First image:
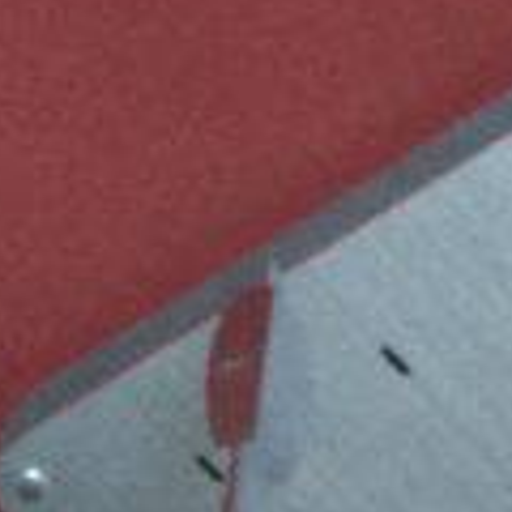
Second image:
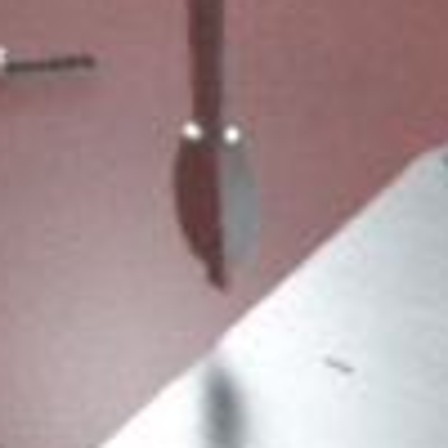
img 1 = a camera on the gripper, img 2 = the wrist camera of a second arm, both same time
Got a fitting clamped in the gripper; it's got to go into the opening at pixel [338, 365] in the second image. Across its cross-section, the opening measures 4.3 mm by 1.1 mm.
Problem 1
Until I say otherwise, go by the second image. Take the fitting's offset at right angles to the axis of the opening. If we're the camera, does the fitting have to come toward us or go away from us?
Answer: toward us

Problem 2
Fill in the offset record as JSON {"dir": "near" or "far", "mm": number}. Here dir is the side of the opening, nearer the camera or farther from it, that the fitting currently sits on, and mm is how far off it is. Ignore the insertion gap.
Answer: {"dir": "far", "mm": 9}

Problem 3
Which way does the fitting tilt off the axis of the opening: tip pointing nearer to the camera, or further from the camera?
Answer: Further

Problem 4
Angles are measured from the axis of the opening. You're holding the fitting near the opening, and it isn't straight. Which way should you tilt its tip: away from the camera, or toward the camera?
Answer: toward

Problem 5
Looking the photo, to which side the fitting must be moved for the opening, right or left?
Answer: Right

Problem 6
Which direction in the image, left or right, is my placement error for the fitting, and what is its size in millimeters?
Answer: Left, 17 mm

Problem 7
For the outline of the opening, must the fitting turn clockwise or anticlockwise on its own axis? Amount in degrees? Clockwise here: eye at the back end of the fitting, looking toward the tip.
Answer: Hard to tell from this view: probably between 5° anticlockwise and 36° anticlockwise. I'd look again from closer, or from another side.
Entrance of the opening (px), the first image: (395, 360)
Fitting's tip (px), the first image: (276, 273)
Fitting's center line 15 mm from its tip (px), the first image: (261, 380)
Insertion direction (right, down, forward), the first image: [0.04, -0.50, 0.87]
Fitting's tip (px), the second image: (218, 286)
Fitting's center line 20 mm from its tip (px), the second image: (213, 170)
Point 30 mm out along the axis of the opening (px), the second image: (358, 175)
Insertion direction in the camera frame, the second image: [-0.04, 0.84, 0.55]
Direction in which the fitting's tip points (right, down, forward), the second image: [0.03, 0.79, 0.61]
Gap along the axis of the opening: 5 mm
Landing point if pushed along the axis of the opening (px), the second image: (217, 316)
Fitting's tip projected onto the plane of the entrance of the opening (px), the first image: (276, 242)
